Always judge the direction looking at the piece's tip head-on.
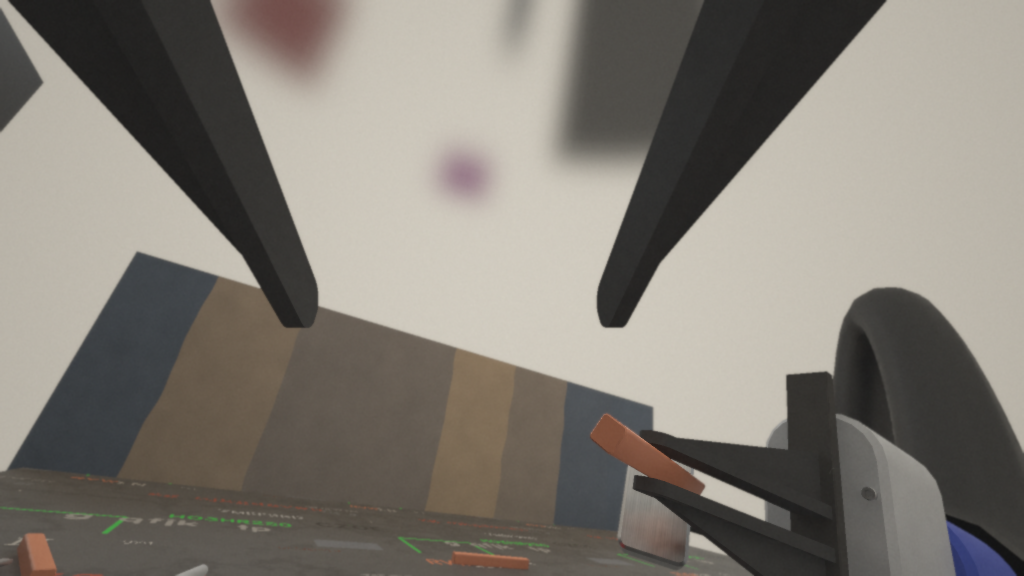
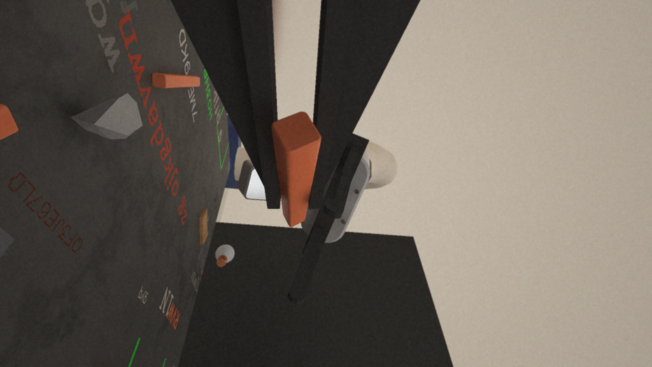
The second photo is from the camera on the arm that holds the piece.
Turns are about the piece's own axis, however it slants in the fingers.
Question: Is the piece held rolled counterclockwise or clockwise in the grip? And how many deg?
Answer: Clockwise, 27°

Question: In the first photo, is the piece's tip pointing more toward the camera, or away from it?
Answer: Toward
